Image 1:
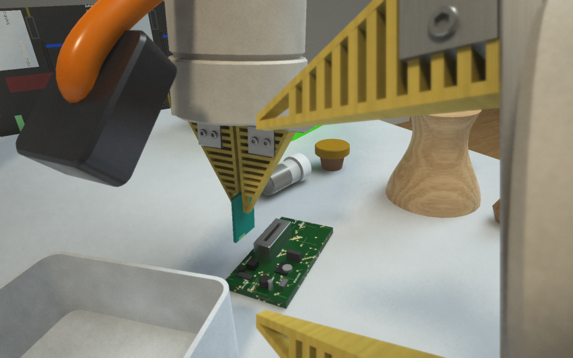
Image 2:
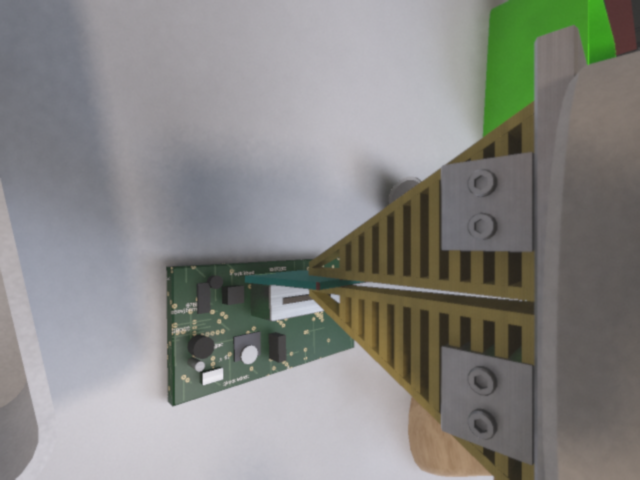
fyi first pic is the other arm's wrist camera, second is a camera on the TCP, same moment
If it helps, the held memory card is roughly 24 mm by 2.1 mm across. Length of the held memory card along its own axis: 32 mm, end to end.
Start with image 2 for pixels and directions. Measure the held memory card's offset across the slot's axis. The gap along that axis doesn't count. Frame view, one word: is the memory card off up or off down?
up

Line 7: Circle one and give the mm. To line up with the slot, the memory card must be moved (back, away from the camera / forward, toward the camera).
Back, away from the camera, 22.5 mm

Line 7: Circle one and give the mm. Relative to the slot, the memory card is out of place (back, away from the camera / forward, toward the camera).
Forward, toward the camera, 22.5 mm

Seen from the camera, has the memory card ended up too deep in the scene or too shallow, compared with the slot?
Too shallow

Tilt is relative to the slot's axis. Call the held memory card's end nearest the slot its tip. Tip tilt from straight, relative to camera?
5° toward the camera.
